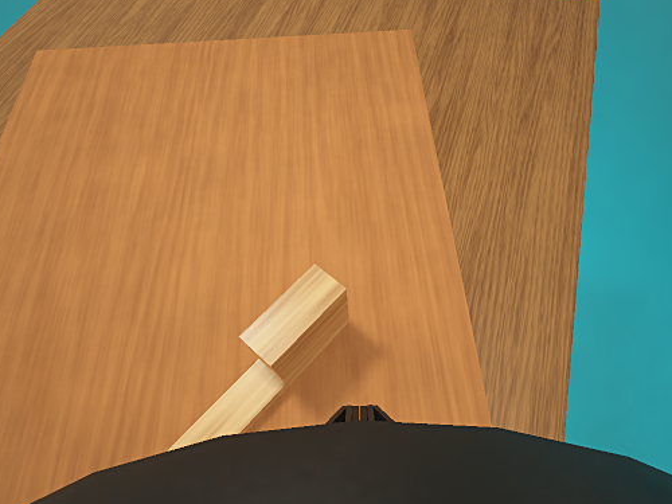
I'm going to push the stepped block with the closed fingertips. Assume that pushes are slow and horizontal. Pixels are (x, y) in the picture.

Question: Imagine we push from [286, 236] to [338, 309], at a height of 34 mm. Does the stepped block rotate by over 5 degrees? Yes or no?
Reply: Yes
